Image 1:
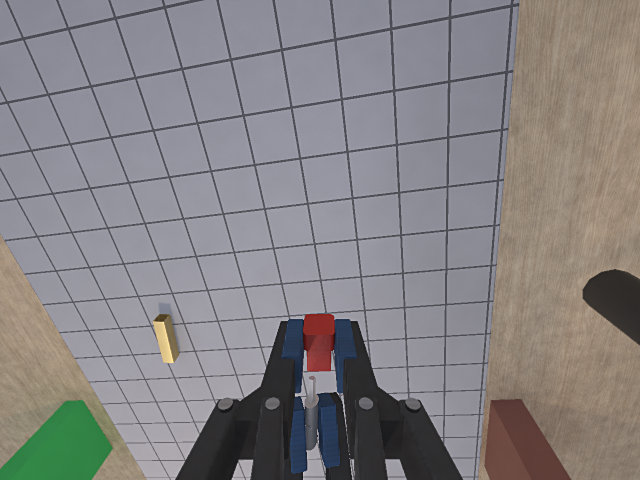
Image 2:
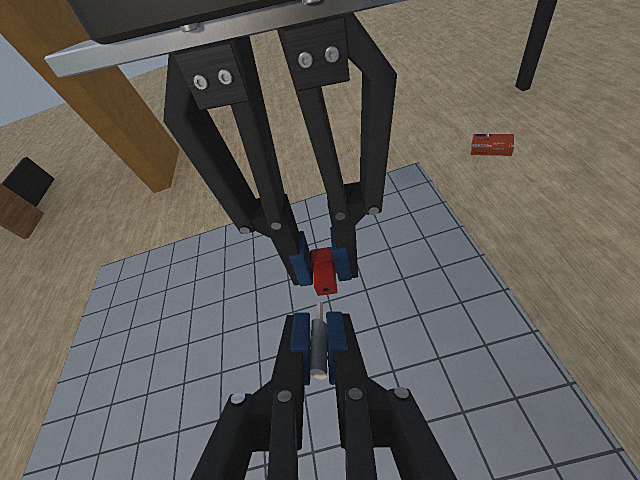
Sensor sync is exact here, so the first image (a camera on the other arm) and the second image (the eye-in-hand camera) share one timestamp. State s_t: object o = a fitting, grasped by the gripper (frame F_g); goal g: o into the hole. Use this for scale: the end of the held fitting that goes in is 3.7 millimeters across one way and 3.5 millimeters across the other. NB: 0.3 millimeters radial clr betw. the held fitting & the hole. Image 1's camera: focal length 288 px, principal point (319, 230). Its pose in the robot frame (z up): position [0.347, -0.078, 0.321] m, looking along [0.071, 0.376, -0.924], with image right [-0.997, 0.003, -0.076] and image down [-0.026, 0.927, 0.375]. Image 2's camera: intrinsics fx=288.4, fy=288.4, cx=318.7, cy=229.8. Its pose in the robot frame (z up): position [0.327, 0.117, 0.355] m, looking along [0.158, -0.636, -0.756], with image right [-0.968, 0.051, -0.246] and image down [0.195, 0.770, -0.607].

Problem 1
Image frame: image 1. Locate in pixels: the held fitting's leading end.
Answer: (312, 377)
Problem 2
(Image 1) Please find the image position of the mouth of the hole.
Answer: (319, 361)
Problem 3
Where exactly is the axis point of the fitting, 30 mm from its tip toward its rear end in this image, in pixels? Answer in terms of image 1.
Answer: (310, 429)
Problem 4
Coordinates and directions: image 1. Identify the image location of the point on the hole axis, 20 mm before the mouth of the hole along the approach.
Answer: (319, 390)
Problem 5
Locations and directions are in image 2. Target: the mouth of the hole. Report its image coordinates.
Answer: (325, 289)
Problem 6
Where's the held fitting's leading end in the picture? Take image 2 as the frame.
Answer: (319, 303)
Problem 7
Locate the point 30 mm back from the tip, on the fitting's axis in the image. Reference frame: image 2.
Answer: (318, 356)
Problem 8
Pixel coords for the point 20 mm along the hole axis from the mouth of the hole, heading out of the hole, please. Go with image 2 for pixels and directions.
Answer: (328, 324)
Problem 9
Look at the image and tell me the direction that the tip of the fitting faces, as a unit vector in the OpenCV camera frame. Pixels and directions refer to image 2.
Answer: [0.02, -0.61, 0.79]
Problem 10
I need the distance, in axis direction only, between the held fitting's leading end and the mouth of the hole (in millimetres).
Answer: 9.0 mm
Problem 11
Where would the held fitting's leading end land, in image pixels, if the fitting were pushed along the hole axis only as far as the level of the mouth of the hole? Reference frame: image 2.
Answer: (318, 289)
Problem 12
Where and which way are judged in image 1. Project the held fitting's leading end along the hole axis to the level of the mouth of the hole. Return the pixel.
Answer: (311, 364)
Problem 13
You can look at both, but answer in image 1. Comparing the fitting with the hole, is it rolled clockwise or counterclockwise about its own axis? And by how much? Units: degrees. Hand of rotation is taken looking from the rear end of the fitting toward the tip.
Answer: Unclear from this view: somewhere between 6° counterclockwise and 48° counterclockwise. A closer look or another angle would help.
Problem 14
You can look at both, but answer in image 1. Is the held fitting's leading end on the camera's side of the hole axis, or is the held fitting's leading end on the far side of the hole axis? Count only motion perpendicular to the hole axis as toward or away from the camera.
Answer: Camera's side
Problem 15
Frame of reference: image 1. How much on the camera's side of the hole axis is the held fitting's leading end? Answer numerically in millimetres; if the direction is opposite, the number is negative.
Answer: +1.7
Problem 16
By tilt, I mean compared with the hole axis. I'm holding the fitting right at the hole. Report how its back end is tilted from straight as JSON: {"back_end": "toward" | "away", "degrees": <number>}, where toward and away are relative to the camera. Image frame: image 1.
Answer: {"back_end": "toward", "degrees": 13}
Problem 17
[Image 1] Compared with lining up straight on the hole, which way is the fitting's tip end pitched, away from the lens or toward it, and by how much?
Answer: Away from the lens, 13°
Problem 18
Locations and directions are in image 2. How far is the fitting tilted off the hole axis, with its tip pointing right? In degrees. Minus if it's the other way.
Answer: +3
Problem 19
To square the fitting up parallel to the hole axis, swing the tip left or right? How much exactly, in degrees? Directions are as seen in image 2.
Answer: Left, 3°
